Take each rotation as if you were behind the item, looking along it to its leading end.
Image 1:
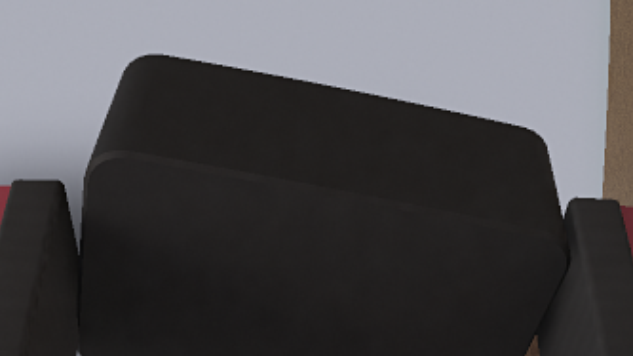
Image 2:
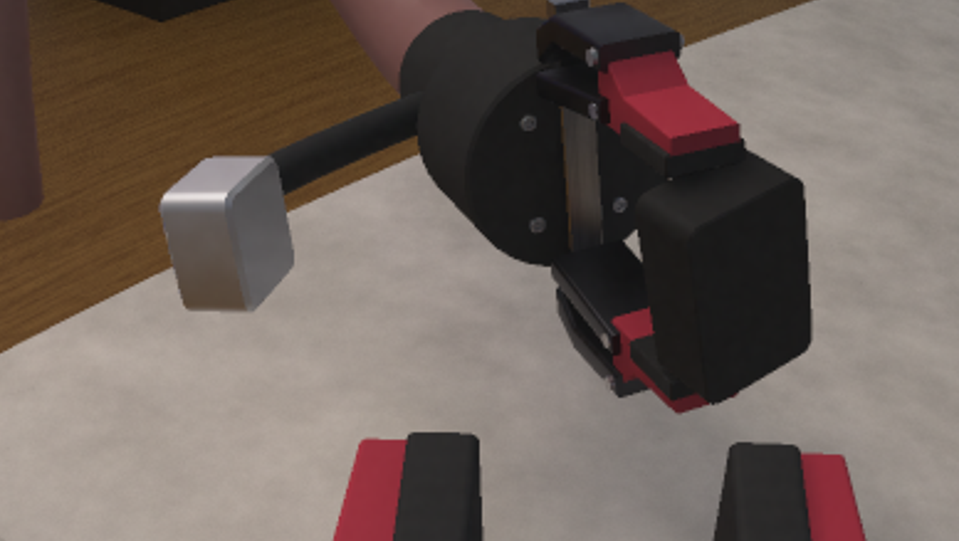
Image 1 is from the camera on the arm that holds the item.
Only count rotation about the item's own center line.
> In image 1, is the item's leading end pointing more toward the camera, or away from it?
Away

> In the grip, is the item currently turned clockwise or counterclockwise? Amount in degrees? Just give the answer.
Clockwise, 9.0°
